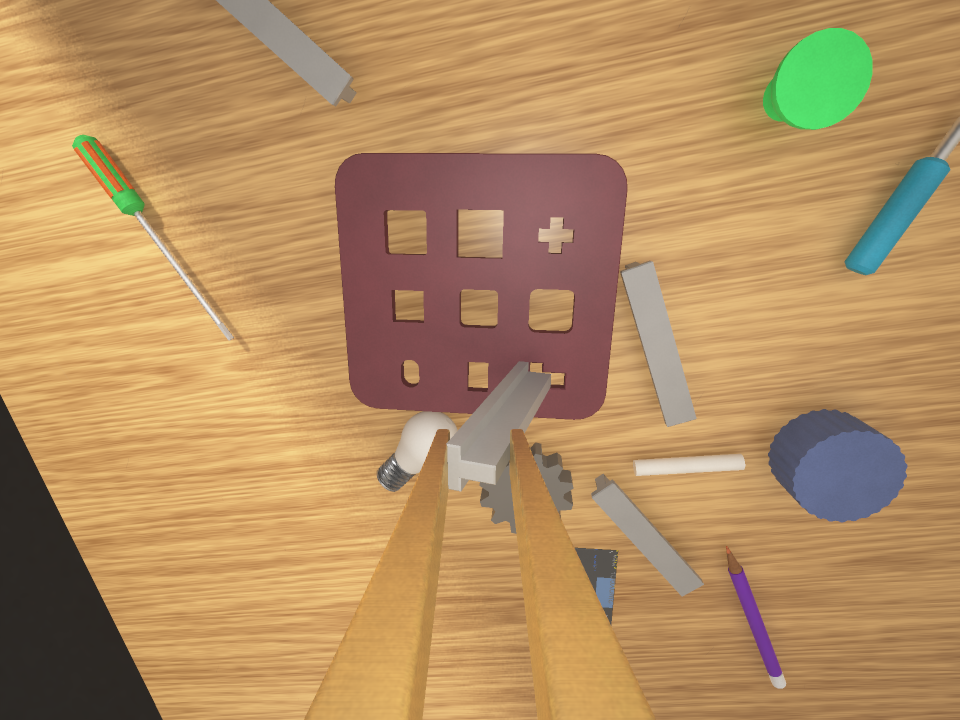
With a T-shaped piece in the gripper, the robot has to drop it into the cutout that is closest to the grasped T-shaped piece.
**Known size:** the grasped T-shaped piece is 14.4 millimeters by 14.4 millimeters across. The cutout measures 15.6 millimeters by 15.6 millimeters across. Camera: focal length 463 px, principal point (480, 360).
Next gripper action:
Tilt the T-shaped piece's tail end 13 deg to the right, pivoting on its leading end. Move the T-shaped piece 5 mm to the right and 3 mm further from the camera. Then guide it straight in.
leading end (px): (534, 378)
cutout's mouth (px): (547, 380)
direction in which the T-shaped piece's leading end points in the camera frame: [0.32, -0.28, 0.90]
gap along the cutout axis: 3 mm
